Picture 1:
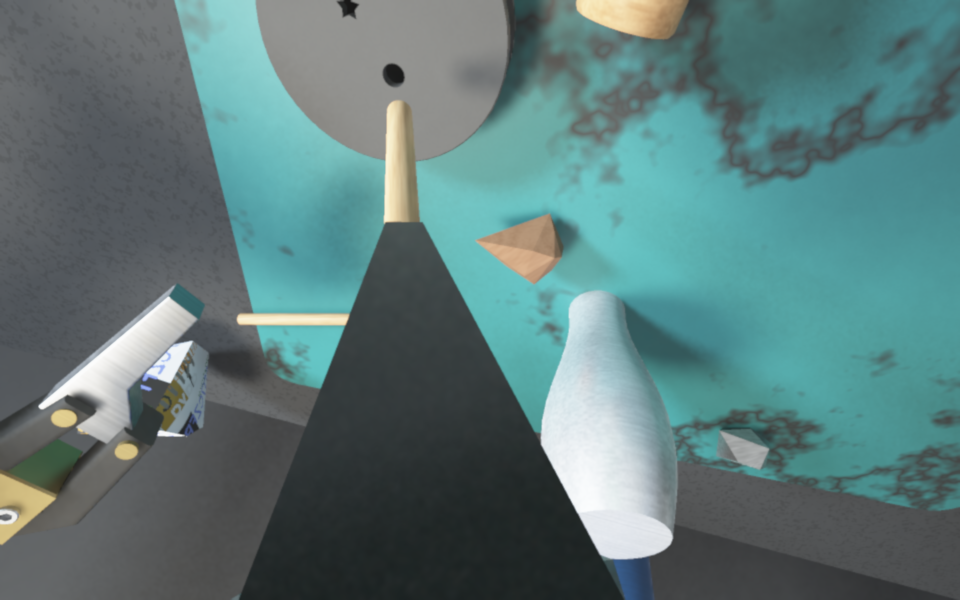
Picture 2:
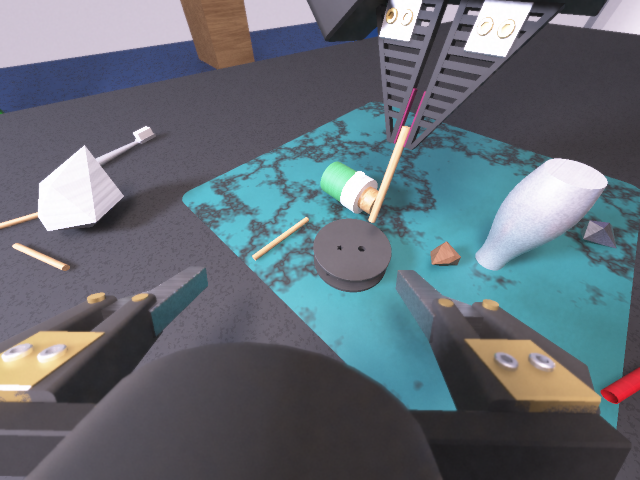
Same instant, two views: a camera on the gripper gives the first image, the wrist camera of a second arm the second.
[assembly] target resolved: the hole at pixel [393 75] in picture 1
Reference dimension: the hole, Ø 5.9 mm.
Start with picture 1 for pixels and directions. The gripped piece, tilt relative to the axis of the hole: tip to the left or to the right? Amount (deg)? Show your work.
Tip at (399, 112)
30 mm back along its center line: (401, 180)
If it were straight, that would be at (353, 176)
The difference has a component of 45.1 px to the right
At about 5.66 px/mm, that's 45.1 / 5.66 = 8.0 mm
Its rear end leans asin(8.0 / 30) = 15° that way, so its tip points to the left
So: Left, 15°
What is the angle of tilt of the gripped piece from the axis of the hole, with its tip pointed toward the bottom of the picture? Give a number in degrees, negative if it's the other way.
-1
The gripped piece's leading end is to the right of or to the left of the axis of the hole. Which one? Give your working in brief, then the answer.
Tip at (399, 112), hole at (393, 75)
Gap along the axis ≈ 25.5 mm
Pushed straight in, it lands at (425, 76)
Its miss has a component of 32.0 px to the right
Scale that way ≈ 3.77 px/mm
Offset = 32.0 / 3.77 = 8.5 mm
So: Right
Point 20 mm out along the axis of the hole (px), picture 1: (369, 102)
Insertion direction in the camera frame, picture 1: [0.13, -0.66, 0.74]
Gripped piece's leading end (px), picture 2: (371, 220)
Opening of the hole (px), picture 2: (361, 248)
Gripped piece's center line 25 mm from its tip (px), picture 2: (383, 190)
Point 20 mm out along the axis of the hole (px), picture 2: (365, 232)
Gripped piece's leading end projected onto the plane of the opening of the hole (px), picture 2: (366, 242)
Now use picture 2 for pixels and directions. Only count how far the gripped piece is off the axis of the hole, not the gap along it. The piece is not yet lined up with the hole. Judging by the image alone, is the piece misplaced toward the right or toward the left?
Toward the right
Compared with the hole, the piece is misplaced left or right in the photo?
Right
